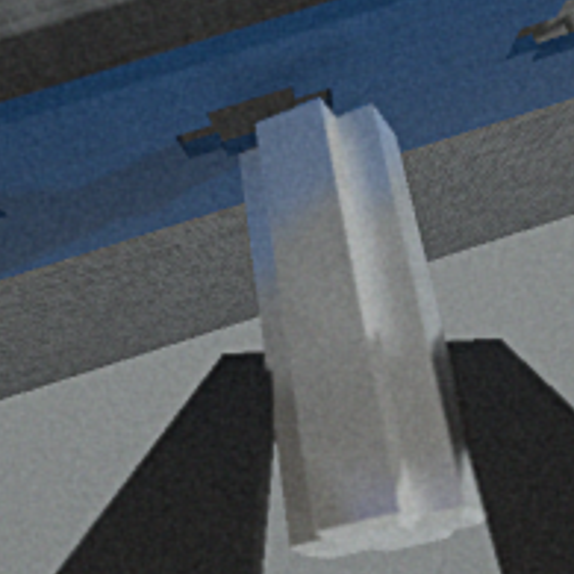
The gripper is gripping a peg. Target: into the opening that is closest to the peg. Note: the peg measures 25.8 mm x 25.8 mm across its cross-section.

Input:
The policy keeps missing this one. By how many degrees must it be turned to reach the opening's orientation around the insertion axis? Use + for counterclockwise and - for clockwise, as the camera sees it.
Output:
-18°
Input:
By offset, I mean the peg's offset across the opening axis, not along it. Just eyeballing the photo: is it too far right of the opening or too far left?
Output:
It's too far right.
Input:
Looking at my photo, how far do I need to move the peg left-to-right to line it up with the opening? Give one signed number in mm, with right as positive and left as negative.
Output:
-9 mm
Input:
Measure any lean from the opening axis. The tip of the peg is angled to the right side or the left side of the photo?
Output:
It is angled to the right side.
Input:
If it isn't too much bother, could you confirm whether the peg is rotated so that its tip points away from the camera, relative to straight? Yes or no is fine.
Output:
Yes
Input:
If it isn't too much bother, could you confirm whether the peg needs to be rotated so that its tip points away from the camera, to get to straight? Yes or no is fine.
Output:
No
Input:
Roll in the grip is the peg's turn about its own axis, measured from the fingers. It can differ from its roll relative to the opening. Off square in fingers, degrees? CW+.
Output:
-21°
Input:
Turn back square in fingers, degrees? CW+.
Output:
+21°
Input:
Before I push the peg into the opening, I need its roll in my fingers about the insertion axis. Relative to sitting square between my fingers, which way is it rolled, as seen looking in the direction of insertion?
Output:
Counterclockwise
